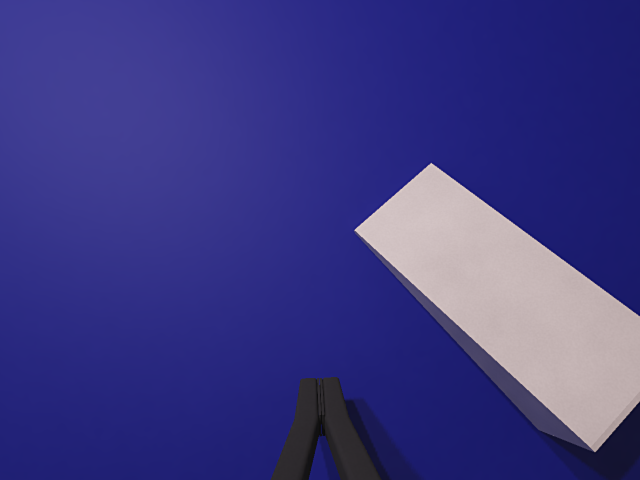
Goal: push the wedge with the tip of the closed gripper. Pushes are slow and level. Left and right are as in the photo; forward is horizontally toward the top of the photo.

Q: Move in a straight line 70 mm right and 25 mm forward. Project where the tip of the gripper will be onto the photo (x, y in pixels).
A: (490, 323)

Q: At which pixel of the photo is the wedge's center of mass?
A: (519, 313)

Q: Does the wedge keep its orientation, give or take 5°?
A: Yes
